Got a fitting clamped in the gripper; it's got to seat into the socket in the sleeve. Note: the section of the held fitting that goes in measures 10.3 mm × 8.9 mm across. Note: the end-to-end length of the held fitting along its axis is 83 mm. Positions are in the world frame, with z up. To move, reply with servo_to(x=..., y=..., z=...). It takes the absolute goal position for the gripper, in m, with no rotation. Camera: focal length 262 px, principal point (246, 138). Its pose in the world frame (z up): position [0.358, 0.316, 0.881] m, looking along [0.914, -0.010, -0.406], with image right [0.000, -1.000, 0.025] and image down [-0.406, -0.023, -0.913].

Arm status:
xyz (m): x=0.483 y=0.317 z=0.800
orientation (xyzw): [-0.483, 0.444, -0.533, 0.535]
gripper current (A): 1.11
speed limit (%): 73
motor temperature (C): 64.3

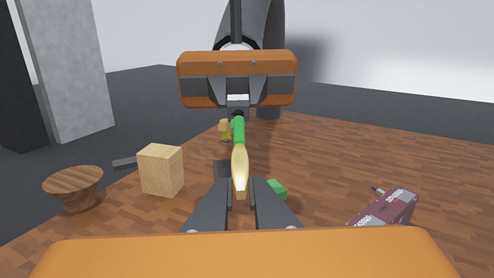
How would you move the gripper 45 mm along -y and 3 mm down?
servo_to(x=0.483, y=0.272, z=0.797)
